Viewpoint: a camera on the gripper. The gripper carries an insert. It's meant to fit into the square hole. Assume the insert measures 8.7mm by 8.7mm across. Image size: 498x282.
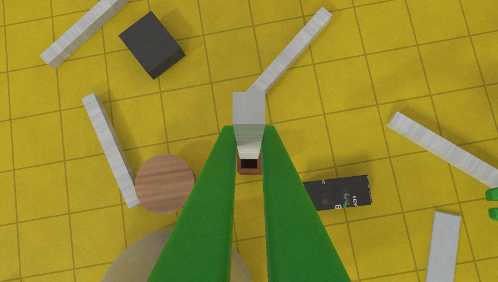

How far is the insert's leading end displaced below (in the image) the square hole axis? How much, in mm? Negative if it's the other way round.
-1.3
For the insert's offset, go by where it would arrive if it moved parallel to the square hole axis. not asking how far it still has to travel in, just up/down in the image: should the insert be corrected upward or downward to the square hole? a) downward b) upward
a
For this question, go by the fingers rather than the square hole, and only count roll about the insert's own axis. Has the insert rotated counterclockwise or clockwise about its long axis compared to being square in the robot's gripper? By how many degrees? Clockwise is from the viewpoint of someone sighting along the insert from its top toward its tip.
0 degrees
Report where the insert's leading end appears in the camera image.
(249, 150)
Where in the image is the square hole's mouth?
(248, 160)
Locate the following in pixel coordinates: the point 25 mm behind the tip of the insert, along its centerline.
(249, 141)
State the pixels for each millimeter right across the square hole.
1.8
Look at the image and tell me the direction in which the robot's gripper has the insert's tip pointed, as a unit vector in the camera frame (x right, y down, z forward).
[0.00, 0.17, 0.99]
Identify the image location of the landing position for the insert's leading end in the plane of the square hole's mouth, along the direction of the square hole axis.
(252, 157)
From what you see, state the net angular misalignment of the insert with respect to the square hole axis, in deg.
3
